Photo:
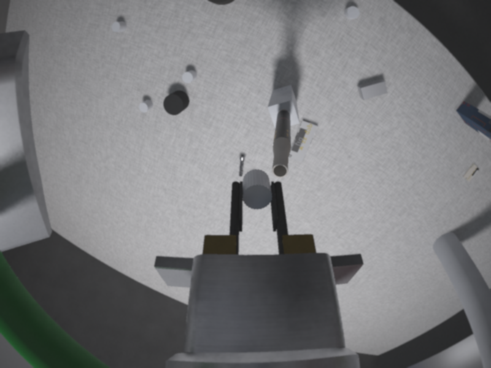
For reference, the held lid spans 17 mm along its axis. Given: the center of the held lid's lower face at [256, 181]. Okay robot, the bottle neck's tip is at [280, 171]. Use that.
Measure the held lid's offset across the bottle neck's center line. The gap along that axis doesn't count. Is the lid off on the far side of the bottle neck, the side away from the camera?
Yes
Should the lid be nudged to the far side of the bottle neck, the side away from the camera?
No
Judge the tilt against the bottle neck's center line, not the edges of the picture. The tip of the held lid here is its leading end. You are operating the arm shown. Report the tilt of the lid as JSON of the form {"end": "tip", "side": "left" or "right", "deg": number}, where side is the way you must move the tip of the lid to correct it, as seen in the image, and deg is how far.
{"end": "tip", "side": "right", "deg": 9}
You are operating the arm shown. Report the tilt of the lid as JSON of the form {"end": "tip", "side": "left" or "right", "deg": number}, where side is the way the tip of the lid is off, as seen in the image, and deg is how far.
{"end": "tip", "side": "left", "deg": 9}
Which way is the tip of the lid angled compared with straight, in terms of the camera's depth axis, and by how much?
Away from the camera, 4°
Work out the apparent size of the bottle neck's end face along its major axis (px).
16
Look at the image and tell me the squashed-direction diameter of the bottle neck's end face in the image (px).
14
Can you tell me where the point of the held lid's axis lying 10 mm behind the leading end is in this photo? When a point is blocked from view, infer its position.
[256, 190]
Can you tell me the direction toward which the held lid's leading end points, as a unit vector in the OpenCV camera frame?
[0.00, -0.50, 0.87]
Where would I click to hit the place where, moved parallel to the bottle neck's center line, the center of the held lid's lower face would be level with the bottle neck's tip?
[258, 171]
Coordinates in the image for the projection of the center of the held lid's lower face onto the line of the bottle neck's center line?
[279, 180]
